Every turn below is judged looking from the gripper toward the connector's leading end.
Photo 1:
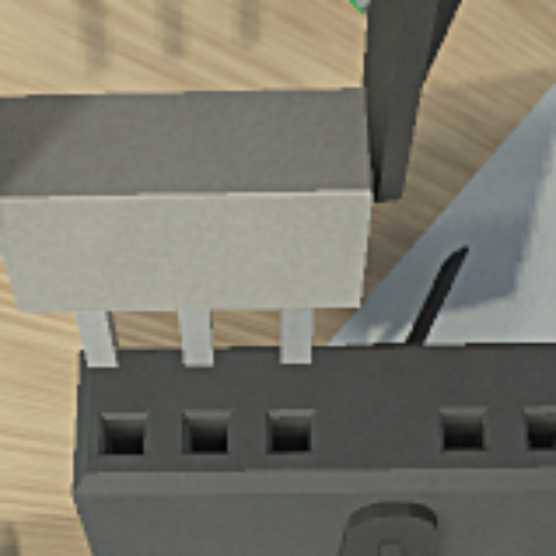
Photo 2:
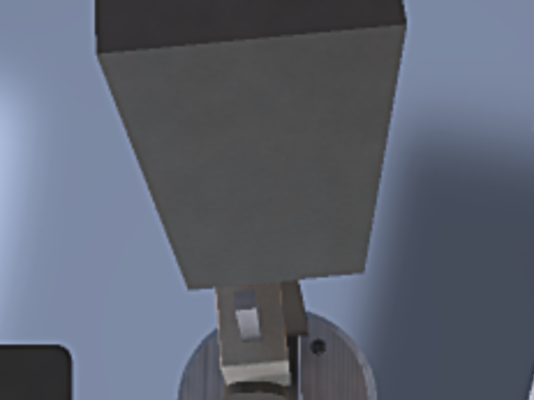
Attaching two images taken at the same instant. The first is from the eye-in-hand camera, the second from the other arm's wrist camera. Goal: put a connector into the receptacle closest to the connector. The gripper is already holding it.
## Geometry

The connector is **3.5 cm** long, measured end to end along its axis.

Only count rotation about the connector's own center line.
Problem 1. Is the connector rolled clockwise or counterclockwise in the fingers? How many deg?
clockwise, 5 degrees
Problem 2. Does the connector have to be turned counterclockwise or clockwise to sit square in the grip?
counterclockwise
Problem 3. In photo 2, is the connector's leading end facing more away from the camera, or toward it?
toward
